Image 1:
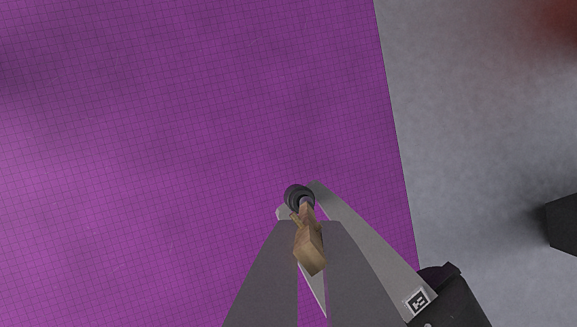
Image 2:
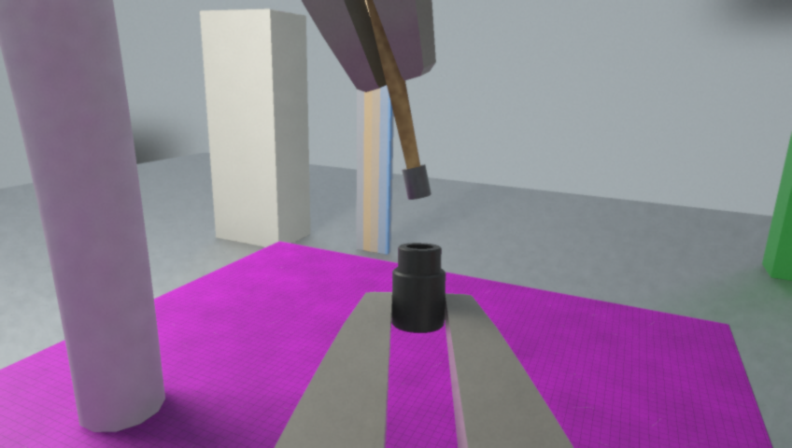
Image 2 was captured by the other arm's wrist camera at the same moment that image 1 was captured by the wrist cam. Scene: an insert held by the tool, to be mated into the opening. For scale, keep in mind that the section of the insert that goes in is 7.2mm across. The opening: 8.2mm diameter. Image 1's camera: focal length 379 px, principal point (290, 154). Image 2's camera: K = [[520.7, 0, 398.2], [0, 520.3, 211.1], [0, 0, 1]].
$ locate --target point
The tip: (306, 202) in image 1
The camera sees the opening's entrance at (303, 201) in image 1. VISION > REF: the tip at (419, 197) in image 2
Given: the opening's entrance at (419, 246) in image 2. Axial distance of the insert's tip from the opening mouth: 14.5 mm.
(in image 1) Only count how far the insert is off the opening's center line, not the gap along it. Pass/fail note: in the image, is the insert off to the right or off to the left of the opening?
Off to the left
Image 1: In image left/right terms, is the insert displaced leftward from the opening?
Yes
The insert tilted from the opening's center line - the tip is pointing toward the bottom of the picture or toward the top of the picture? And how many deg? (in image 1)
9 degrees up
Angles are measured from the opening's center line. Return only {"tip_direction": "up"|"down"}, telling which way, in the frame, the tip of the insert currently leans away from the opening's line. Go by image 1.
{"tip_direction": "up"}
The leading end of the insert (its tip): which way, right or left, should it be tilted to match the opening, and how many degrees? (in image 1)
Left, 10°
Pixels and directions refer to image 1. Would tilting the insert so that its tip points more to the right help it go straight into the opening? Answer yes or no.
no
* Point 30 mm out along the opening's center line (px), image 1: (315, 209)
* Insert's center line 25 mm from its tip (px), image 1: (307, 219)
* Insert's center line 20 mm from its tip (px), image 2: (405, 130)
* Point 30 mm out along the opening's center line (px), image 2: (422, 144)
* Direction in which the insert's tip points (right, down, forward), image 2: [0.21, 0.97, 0.14]
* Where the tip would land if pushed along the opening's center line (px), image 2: (418, 245)
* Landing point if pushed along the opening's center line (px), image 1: (301, 199)
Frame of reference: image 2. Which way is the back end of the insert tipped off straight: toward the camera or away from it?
The back end is tipped toward the camera.
